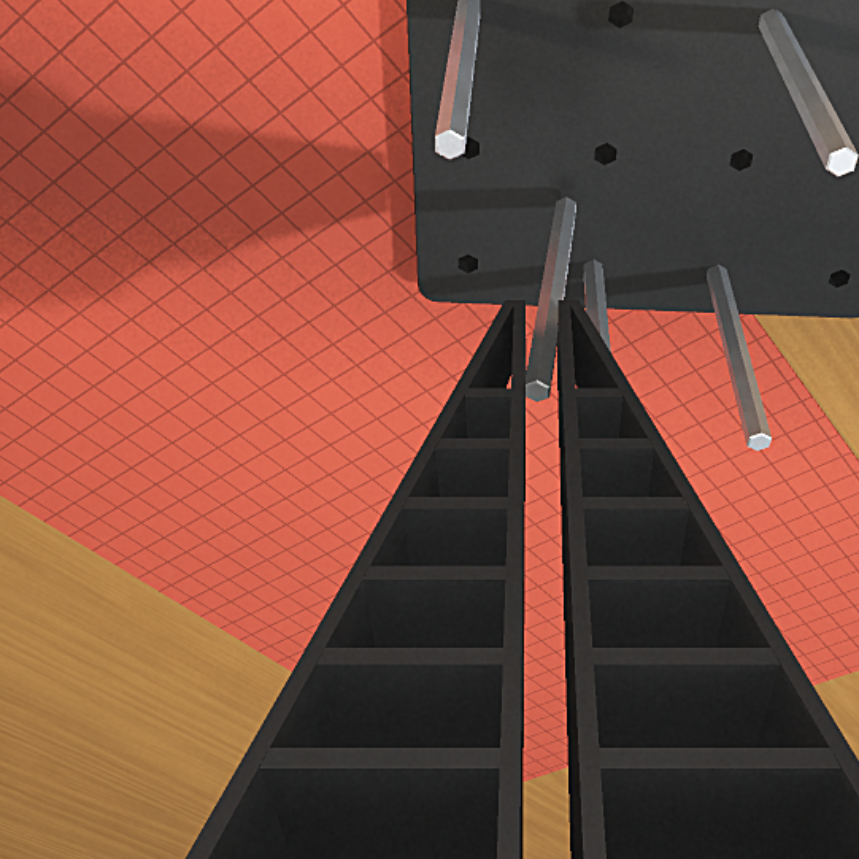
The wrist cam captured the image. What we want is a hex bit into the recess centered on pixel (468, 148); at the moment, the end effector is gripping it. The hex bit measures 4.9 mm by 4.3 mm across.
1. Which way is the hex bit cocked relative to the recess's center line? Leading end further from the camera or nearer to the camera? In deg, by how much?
1° further
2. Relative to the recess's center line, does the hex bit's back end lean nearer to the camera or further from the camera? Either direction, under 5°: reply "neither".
neither
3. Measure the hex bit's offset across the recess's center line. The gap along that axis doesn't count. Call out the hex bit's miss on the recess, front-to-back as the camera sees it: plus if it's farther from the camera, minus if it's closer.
+10.9 mm
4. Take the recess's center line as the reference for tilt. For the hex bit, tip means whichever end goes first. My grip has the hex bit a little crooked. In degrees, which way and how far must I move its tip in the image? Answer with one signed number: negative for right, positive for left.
6°
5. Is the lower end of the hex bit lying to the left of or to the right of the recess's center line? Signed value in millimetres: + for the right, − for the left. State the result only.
21.1
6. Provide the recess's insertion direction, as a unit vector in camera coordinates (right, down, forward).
[0.00, -0.65, 0.76]
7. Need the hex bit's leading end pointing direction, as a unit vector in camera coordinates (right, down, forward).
[0.11, -0.63, 0.77]
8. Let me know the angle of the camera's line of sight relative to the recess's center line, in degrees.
28
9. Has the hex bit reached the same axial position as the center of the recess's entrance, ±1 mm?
no
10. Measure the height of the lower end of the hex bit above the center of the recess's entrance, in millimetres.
4.2
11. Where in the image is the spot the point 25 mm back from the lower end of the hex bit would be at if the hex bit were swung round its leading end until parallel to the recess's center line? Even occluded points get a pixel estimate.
[569, 274]
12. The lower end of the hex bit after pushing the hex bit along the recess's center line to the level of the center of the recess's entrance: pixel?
[565, 196]
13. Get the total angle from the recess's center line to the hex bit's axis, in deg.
6
